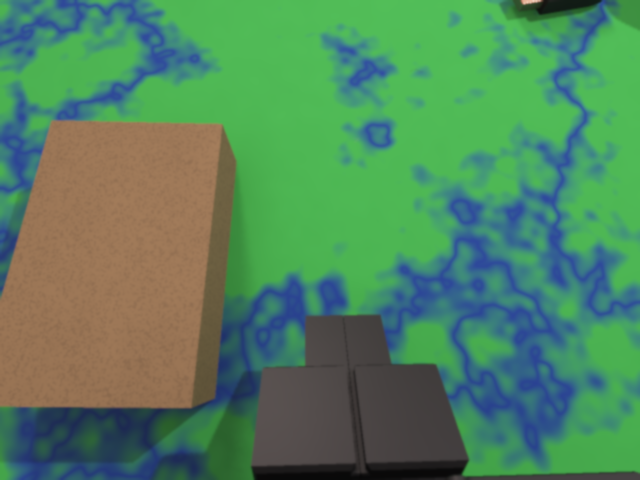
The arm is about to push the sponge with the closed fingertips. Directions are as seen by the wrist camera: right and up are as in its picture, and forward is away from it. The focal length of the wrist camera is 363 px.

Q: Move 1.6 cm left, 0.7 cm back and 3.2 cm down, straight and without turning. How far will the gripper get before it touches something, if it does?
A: All the way

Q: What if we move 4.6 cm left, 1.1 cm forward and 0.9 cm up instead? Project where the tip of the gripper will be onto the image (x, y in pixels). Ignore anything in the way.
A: (211, 298)

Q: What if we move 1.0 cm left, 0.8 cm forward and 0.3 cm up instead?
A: (311, 314)
